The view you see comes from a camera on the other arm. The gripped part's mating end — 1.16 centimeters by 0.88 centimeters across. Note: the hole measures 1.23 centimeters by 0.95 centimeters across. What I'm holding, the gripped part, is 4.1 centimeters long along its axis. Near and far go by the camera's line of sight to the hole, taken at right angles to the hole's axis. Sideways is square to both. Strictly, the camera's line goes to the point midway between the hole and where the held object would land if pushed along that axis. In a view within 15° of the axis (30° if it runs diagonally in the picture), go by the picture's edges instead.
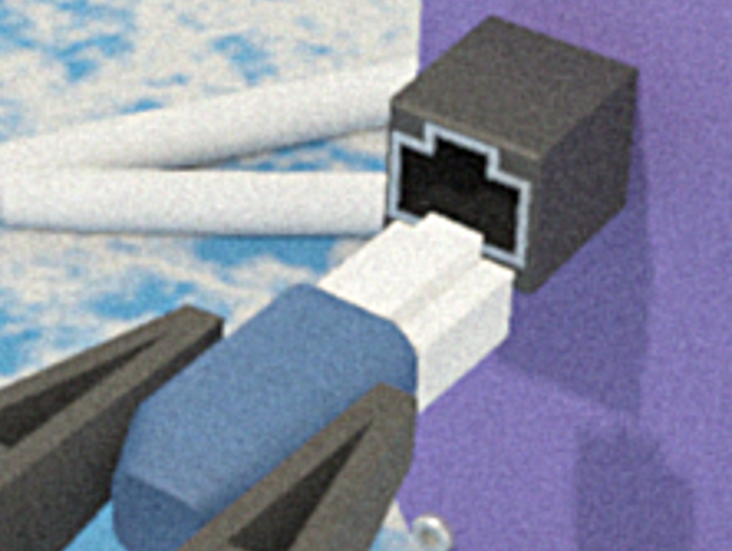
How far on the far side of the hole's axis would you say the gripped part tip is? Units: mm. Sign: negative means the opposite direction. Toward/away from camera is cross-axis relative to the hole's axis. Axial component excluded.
-2.9
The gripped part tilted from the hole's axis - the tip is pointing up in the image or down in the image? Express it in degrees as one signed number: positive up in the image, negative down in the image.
-2
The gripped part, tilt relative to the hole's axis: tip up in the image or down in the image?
Down
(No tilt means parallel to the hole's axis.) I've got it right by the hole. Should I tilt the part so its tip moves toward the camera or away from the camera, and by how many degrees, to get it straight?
Tip away from the camera, 2°
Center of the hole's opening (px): (458, 199)
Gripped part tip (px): (453, 276)
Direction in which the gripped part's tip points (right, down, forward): [0.55, -0.46, 0.70]
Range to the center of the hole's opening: 34.3 cm
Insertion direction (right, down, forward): [0.51, -0.47, 0.72]
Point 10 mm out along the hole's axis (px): (396, 253)
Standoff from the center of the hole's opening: 9.7 mm
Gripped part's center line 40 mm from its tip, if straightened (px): (183, 523)
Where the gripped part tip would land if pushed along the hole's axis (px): (512, 223)
